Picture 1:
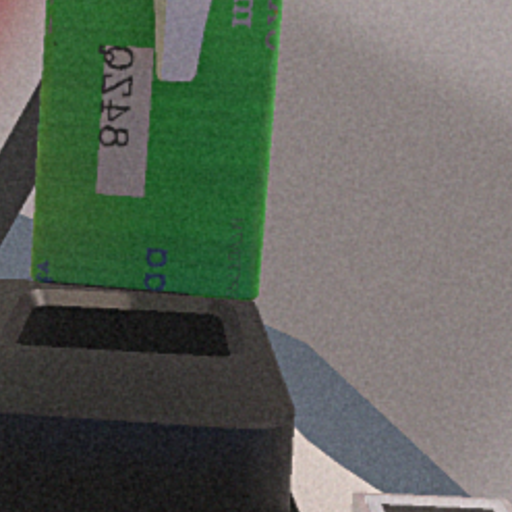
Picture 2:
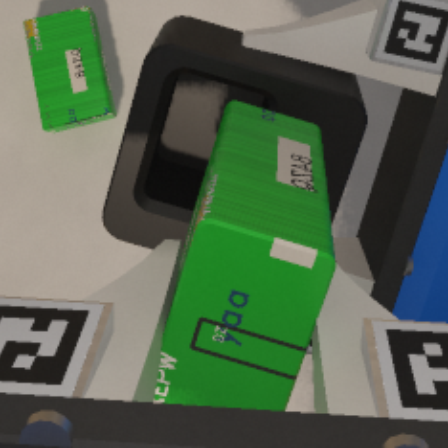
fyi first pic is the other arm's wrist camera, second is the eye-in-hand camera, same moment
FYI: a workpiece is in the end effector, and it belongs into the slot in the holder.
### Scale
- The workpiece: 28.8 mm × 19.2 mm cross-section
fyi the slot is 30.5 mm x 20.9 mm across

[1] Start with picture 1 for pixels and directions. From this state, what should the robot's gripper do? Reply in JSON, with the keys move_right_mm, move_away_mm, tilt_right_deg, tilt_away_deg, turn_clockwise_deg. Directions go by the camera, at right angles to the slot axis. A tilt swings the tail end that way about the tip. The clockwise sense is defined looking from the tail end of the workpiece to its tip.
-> {"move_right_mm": -2.6, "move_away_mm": 10.6, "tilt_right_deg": -2, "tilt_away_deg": -1, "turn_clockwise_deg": 0}
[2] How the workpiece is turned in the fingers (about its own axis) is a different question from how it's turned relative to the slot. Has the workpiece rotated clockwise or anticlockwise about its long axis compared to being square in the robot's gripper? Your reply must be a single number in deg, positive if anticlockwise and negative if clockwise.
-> -14.1
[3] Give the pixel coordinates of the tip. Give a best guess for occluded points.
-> (144, 272)
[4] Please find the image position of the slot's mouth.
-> (124, 319)
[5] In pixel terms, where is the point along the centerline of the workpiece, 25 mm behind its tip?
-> (157, 87)
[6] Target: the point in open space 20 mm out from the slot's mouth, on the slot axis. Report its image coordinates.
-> (128, 187)
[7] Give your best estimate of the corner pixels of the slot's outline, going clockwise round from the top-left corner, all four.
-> (34, 292), (221, 302), (233, 352), (11, 339)
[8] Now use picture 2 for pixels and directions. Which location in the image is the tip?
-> (254, 177)
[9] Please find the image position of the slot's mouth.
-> (204, 152)
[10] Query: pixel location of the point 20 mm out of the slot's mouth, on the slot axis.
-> (194, 199)
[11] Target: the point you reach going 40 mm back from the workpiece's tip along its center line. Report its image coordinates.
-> (242, 299)
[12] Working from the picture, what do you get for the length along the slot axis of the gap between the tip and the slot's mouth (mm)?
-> 10.4 mm
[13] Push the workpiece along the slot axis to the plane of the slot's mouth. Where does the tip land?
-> (256, 154)
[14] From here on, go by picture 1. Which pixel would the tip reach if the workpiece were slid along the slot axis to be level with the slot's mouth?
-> (141, 346)
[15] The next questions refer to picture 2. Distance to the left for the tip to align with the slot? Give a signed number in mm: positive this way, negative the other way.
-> 10.9
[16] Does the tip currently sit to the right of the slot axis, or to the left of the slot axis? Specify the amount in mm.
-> Right, 10.9 mm
